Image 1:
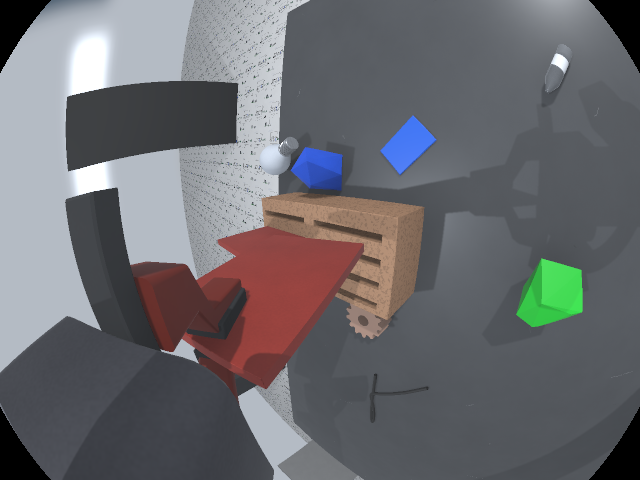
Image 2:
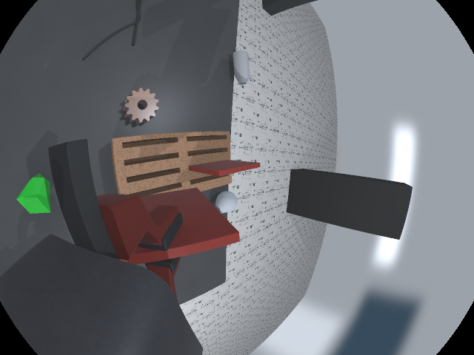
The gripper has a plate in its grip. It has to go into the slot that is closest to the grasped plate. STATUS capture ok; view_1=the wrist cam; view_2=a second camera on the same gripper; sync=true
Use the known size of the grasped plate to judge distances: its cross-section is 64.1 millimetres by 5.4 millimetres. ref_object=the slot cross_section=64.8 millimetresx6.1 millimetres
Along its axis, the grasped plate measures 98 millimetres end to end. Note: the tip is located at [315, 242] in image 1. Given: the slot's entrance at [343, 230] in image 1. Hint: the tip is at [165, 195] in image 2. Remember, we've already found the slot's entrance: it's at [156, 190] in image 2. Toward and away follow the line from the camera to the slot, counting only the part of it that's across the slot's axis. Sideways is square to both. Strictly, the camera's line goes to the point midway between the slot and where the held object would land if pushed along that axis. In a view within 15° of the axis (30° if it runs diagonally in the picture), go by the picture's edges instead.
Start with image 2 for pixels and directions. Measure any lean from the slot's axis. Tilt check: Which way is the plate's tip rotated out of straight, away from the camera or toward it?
The tip is rotated 16.4° away from the camera.

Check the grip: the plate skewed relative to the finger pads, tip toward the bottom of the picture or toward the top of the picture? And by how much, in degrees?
down, 5.5°

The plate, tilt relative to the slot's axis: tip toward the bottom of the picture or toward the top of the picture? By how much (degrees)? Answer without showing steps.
up, 12.5°

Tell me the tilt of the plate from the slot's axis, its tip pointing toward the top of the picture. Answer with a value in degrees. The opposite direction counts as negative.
12.5

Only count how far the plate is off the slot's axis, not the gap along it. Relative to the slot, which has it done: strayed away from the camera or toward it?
toward

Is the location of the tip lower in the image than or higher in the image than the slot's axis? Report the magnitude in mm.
higher, 1 mm

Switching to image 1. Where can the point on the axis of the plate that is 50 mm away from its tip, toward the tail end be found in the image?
[269, 279]

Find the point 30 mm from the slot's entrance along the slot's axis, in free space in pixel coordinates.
[314, 240]

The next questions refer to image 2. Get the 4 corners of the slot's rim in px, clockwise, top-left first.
[129, 194], [181, 181], [182, 186], [130, 199]

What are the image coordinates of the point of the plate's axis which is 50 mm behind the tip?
[166, 214]

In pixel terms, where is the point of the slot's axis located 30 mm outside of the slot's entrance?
[166, 196]

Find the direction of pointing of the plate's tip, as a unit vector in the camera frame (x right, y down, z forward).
[-0.42, -0.16, 0.90]

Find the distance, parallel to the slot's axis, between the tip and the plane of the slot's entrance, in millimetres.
29 mm

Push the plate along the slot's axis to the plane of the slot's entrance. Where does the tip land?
[156, 189]

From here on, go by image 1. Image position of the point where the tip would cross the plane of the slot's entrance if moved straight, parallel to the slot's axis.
[344, 231]

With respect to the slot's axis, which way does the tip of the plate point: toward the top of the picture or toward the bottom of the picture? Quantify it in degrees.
up, 10.3°

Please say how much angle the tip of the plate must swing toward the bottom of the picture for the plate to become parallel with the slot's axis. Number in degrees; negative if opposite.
10.3
